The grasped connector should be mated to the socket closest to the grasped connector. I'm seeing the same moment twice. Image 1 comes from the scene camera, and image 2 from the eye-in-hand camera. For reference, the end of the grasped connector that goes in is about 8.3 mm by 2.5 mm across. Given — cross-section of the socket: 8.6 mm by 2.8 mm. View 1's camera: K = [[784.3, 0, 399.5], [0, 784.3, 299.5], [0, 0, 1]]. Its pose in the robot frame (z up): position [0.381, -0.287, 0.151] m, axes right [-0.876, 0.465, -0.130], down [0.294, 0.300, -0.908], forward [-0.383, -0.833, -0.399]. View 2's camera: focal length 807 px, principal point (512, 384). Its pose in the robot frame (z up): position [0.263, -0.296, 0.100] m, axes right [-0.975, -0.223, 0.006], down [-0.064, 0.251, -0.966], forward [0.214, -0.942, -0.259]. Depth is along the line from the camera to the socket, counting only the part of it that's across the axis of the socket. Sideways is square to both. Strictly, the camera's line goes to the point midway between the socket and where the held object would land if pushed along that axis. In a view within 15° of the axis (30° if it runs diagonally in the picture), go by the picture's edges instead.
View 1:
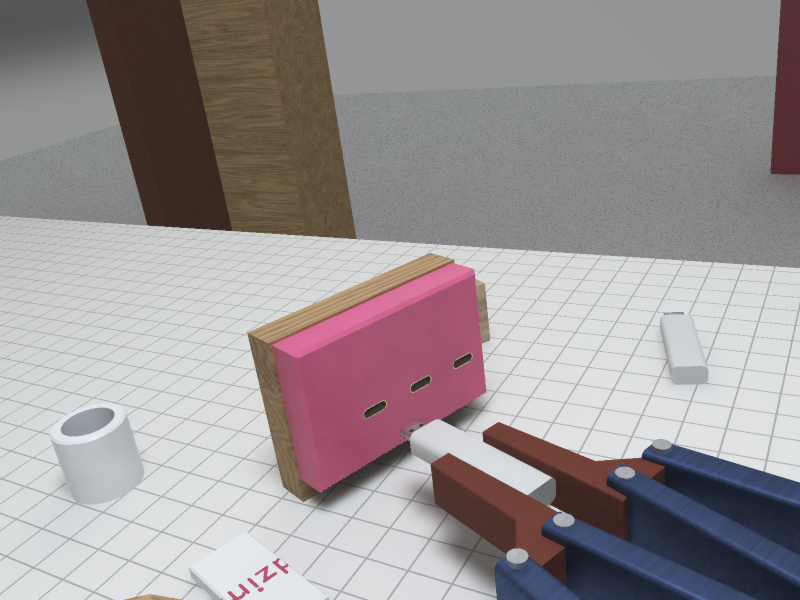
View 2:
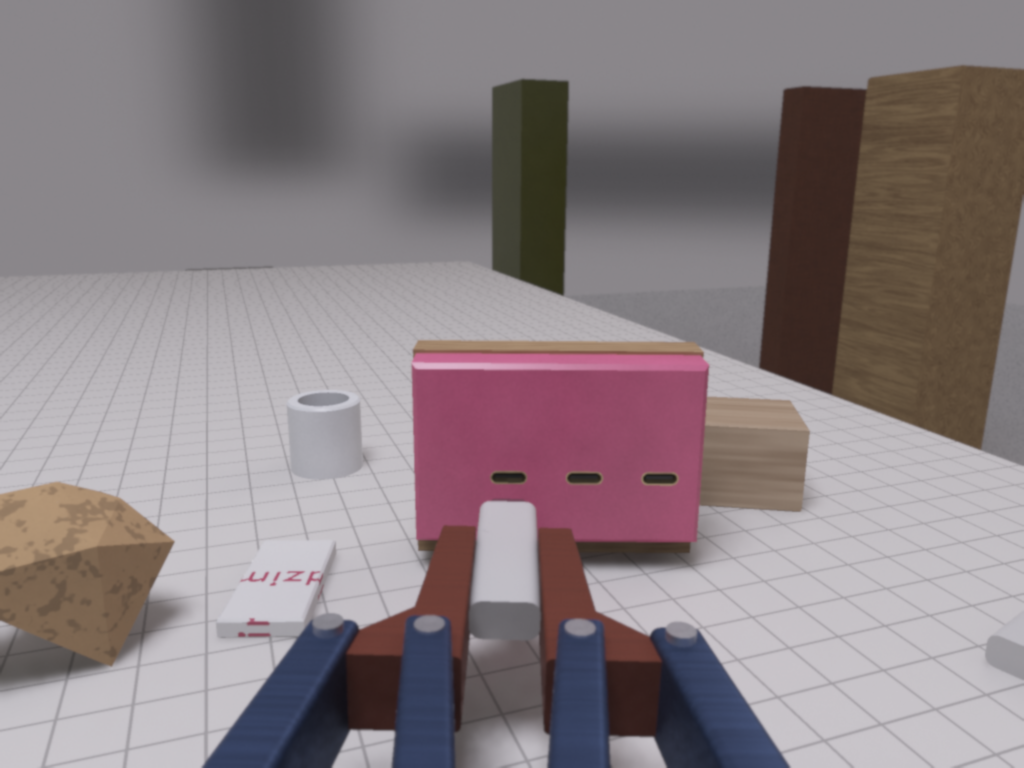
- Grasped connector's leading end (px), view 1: (409, 427)
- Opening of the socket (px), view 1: (375, 409)
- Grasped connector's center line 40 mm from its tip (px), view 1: (512, 483)
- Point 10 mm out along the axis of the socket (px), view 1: (396, 420)
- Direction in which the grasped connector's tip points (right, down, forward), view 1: [-0.64, -0.24, 0.73]
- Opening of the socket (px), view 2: (508, 477)
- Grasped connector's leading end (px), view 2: (508, 503)
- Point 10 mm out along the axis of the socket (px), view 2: (508, 493)
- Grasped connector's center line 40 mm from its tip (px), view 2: (505, 593)
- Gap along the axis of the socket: 15.9 mm
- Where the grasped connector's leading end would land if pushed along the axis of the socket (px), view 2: (508, 477)
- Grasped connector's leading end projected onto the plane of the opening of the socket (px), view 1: (375, 409)
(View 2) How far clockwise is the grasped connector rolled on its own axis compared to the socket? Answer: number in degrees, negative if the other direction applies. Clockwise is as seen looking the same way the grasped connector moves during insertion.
1
